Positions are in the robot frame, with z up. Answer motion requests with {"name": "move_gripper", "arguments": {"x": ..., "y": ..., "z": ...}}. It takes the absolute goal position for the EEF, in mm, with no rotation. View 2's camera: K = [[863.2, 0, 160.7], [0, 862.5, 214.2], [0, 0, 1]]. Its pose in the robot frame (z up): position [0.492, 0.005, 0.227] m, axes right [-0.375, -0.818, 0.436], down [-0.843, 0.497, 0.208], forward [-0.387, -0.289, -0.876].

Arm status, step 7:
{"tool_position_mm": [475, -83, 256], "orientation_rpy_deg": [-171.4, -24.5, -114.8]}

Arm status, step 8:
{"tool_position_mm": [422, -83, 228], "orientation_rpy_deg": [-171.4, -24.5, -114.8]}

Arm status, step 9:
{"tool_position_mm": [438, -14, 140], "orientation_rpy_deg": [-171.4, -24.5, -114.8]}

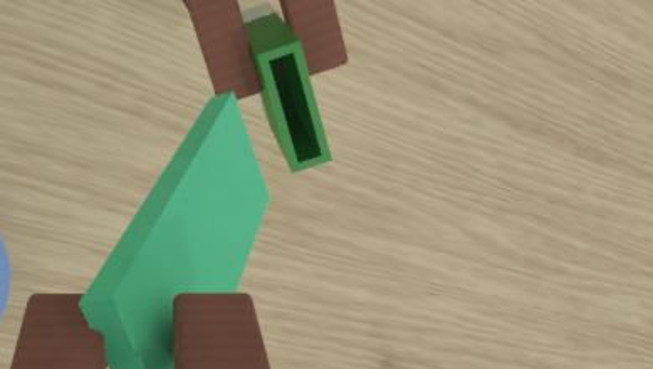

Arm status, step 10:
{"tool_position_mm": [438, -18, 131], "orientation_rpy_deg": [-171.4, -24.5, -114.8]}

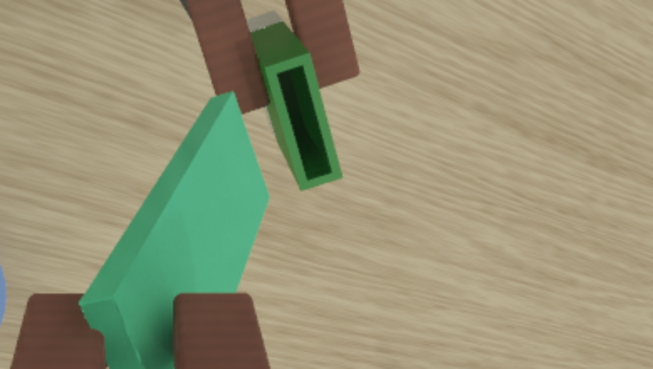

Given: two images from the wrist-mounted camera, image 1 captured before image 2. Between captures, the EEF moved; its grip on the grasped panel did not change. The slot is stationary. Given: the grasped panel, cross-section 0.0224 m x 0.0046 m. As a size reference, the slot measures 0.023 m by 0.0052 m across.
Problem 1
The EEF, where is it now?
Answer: [438, -18, 131]
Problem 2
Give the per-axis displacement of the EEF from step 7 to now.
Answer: [-37, 65, -125]
